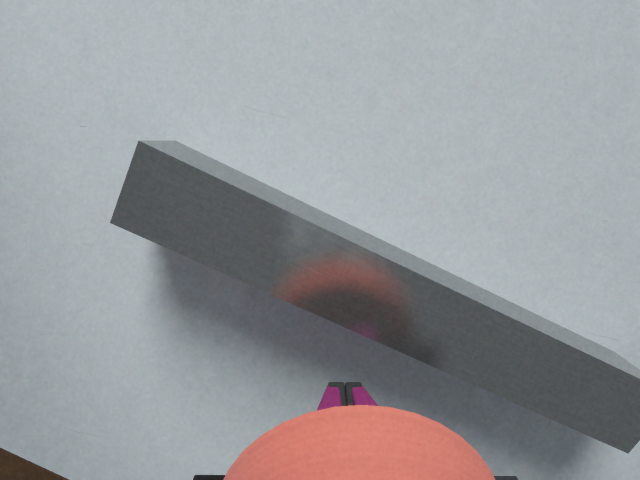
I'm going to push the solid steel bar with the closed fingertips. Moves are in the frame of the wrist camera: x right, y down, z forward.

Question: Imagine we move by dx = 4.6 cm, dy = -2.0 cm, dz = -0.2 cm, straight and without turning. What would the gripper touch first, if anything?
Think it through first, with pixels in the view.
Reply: Path of the gripper's tip: (344, 391) to (457, 344)
Height above the table: 1.8 cm to 1.4 cm
After 2.8 cm, a finger hits the solid steel bar at (440, 369).
Answer: The solid steel bar

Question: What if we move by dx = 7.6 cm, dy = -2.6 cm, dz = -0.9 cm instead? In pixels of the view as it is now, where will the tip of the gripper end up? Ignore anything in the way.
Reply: (544, 335)

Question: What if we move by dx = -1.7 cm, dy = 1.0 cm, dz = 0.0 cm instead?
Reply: (301, 416)

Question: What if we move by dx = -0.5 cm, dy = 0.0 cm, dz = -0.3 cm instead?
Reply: (331, 394)

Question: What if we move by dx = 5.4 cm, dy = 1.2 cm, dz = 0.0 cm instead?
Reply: (476, 420)
